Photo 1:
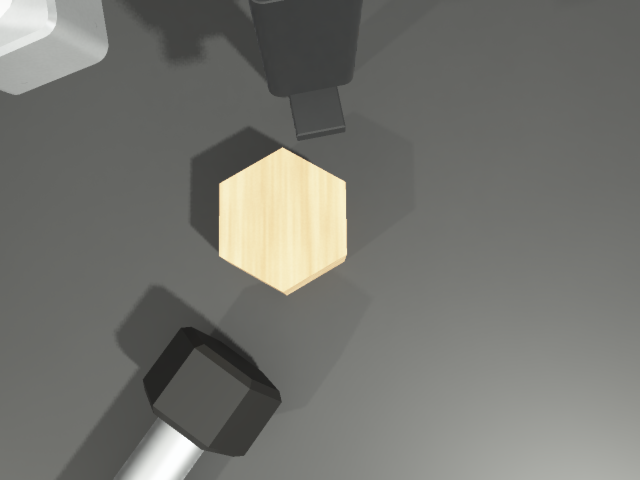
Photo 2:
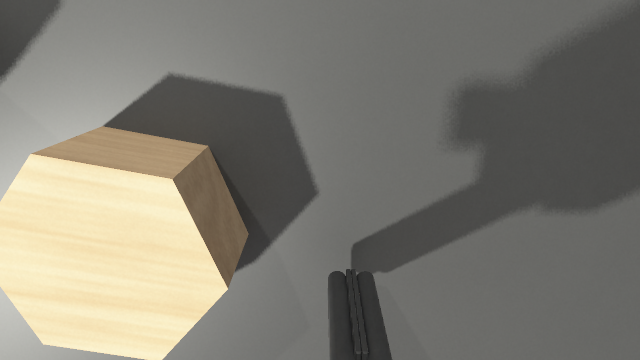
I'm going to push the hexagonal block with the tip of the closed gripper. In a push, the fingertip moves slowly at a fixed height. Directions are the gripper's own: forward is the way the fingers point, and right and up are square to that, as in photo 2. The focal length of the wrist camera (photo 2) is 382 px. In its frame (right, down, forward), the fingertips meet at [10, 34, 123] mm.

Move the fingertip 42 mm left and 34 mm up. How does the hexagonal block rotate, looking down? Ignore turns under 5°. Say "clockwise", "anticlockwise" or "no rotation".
anticlockwise

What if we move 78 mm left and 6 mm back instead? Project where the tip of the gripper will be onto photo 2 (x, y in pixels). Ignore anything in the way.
[98, 293]
